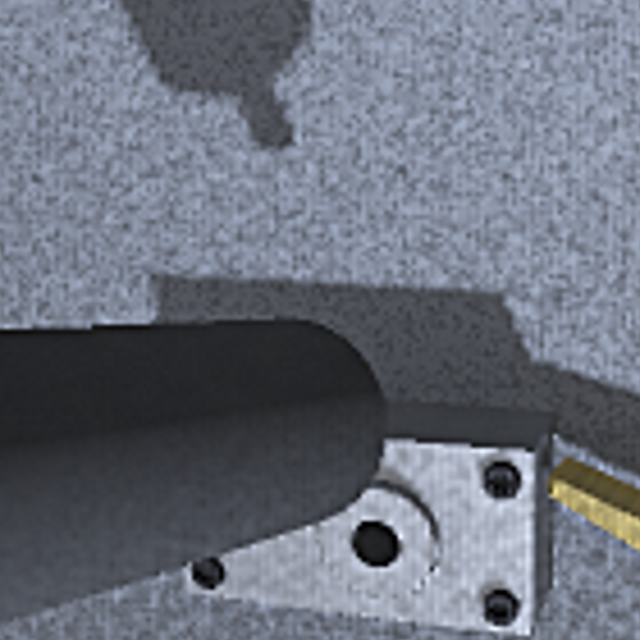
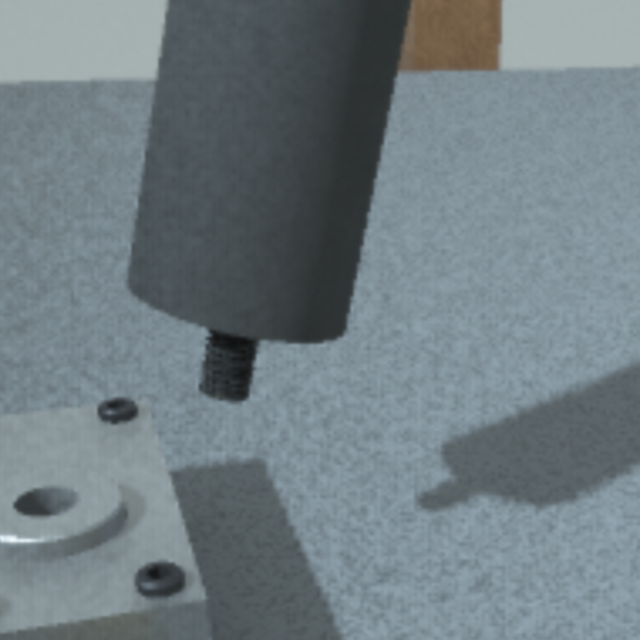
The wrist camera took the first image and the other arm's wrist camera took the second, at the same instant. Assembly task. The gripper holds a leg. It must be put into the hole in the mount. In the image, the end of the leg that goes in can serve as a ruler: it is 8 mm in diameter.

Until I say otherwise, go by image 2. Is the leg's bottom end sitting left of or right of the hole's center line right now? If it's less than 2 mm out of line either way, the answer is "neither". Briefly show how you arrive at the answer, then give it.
Tip at (223, 393), hole at (46, 501)
Gap along the axis ≈ 12.1 mm
Pushed straight in, it lands at (230, 463)
Its miss has a component of 187.0 px right
Scale that way ≈ 6.73 px/mm
Offset = 187.0 / 6.73 = 27.8 mm
So: Right
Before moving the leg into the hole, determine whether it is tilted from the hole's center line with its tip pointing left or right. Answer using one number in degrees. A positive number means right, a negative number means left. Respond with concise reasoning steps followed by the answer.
Tip at (223, 393)
50 mm back along its center line: (284, 43)
If it were straight, that would be at (189, 34)
The difference has a component of 96.7 px right
At about 7.63 px/mm, that's 96.7 / 7.63 = 12.7 mm
Its back end leans asin(12.7 / 50) = 15° that way, so its tip points left
So: -15
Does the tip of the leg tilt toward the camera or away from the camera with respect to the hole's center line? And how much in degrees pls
4° toward
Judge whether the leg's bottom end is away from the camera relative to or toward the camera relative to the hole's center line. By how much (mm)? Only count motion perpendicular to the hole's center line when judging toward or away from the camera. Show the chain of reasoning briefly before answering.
Image 2: tip at (223, 393), hole at (46, 501)
Image 1: tip at (323, 416), hole at (375, 544)
Let g be the gap along the axis, d the offset away from image 2's camera, and s the offset to the right in image 2
s ≈ 27.8 mm
In image 2 it looks 12.3 mm out along the axis: 0.88 g + 0.47 d - 0.04 s = 12.3
In image 1 it looks -19.3 mm across the axis (right is positive): -0.86 d - 0.52 s = -19.3
Solving: g = 12.2 mm, d = 5.6 mm
So: 5.6 mm away
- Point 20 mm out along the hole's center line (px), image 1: (338, 593)
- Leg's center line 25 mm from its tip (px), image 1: (258, 428)
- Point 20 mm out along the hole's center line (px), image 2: (22, 375)
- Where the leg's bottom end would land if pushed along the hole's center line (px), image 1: (346, 393)
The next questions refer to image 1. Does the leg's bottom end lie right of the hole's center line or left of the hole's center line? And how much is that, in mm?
4.8 mm left
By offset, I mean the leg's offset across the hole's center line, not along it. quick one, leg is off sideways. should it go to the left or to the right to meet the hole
to the right
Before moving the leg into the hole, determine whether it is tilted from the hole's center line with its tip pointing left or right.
Right
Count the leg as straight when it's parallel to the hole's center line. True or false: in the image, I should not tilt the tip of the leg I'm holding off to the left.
False
